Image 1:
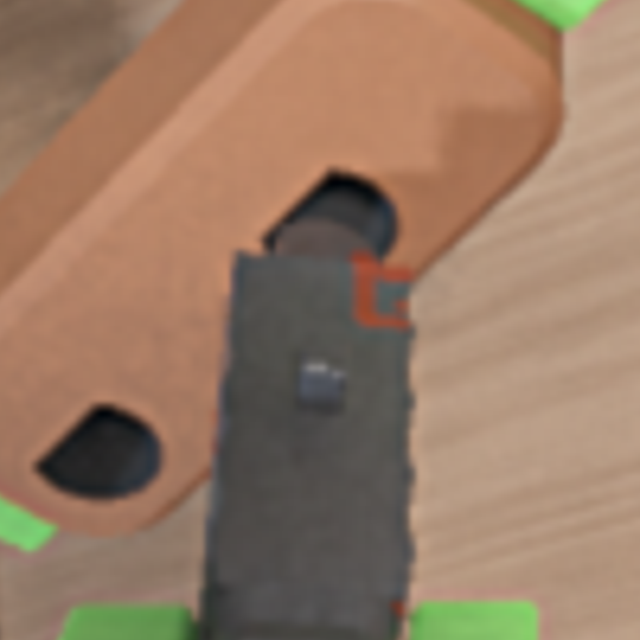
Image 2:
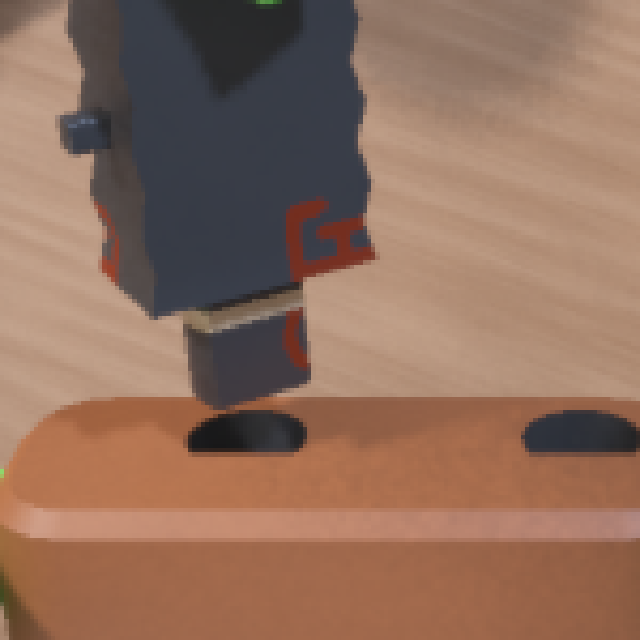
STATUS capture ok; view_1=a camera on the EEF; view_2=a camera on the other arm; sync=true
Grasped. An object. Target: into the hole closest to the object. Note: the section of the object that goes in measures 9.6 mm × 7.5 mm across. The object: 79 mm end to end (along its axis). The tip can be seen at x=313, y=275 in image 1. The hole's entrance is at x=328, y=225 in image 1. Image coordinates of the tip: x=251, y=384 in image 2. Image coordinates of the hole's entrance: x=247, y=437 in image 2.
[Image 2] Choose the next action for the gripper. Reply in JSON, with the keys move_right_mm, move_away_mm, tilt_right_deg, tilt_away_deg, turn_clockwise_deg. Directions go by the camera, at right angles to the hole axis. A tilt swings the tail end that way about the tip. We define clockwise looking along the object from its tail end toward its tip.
{"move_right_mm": -0.7, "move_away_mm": 0.5, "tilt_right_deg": 2, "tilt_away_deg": 0, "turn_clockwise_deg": 32}
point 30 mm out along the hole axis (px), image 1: x=307, y=532
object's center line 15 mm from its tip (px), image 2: x=233, y=210
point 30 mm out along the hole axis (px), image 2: x=222, y=84
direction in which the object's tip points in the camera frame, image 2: [0.04, 0.92, 0.40]
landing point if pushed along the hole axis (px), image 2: x=255, y=440
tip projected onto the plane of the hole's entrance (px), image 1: x=317, y=229
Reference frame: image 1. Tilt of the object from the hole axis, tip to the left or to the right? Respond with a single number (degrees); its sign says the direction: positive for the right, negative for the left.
-1
